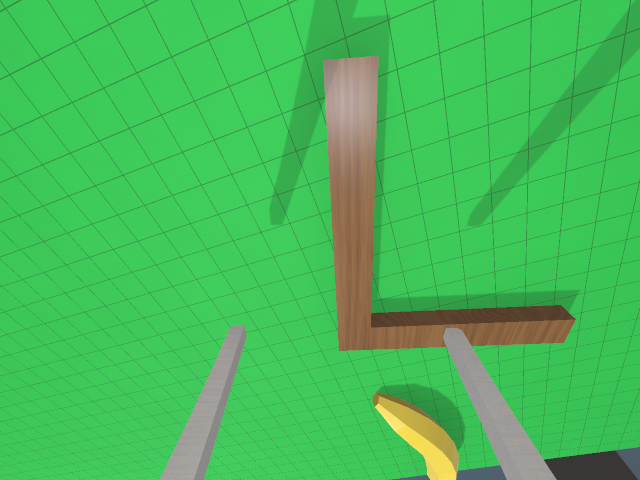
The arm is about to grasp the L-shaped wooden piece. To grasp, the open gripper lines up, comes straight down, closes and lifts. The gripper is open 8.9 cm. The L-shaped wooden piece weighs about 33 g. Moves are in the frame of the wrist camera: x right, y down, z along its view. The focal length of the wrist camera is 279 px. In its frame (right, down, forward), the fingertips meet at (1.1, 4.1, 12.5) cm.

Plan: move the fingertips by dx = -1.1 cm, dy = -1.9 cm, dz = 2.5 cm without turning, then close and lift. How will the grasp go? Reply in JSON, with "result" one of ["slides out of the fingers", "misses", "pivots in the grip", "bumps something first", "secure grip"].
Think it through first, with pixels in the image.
Open fingertips: (238, 280) and (403, 282)
Their height above the table: 0.5 cm
Way in: clear.
The fingers overlap it by 0.6 cm from their tips.
Width at the pads: 1.8 cm
Once gripped, the pads press on it head-on.
Weight: about 33 g
Center of mass: (405, 281), 2.8 cm horizontally from the middle of where it's gripped
The pads can hold that.
Answer: {"result": "secure grip"}

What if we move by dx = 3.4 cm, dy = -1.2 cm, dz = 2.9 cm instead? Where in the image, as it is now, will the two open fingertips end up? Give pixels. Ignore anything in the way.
(320, 291) and (482, 292)

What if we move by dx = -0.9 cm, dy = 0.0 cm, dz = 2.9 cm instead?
(243, 313) and (404, 315)

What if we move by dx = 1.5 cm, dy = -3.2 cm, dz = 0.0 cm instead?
(279, 259) and (478, 260)

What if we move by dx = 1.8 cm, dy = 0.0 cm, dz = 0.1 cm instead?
(285, 330) and (484, 332)

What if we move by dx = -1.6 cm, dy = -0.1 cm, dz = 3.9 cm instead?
(235, 307) and (387, 308)
